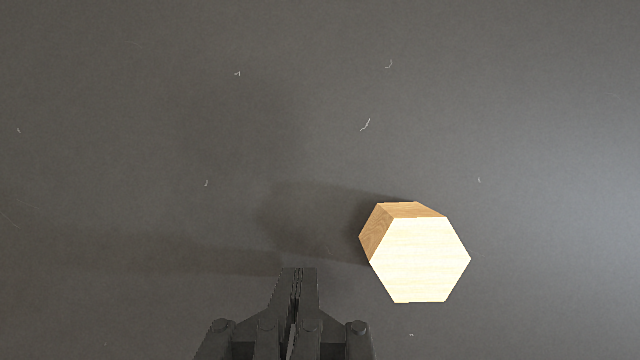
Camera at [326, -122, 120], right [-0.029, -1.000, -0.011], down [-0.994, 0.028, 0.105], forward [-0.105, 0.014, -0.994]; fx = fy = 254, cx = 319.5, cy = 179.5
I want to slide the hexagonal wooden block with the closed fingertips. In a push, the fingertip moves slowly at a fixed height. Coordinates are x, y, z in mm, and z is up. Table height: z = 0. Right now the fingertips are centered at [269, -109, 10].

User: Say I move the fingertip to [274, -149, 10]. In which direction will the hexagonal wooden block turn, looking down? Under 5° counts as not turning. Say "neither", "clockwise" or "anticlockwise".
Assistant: anticlockwise

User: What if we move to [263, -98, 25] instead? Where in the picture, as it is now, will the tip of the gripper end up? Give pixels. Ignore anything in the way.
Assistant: [267, 312]

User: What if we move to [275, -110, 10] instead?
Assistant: [301, 267]
